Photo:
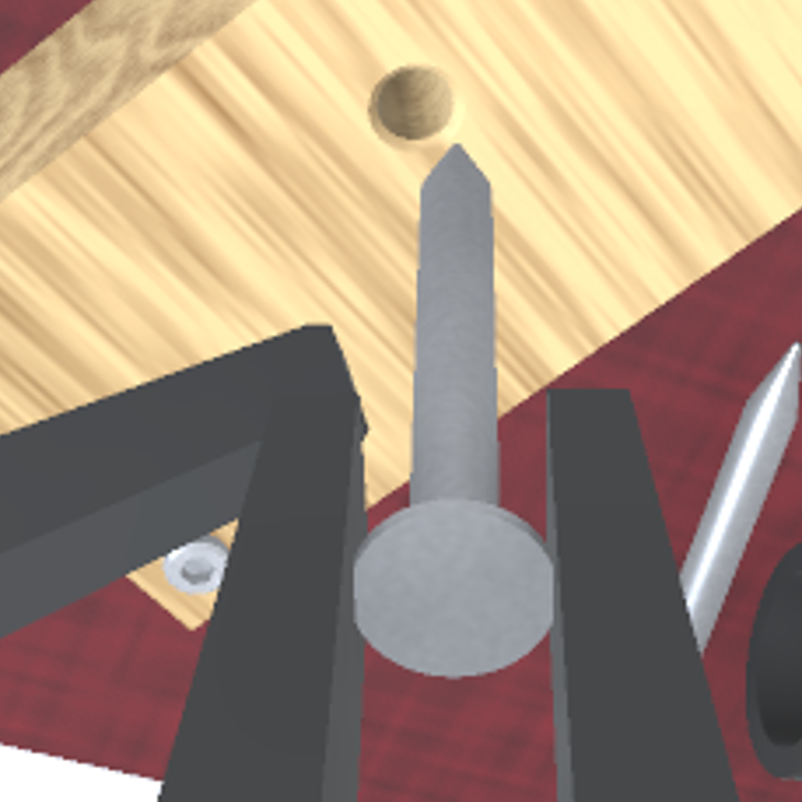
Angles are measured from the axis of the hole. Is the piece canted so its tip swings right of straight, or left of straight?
Right
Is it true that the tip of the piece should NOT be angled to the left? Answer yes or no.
no
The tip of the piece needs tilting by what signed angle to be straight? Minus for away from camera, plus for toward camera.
+2.6°
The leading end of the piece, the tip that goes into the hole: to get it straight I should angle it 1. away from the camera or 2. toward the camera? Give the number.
2
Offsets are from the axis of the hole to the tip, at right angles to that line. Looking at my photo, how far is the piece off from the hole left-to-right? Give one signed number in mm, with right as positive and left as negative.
+2.2 mm
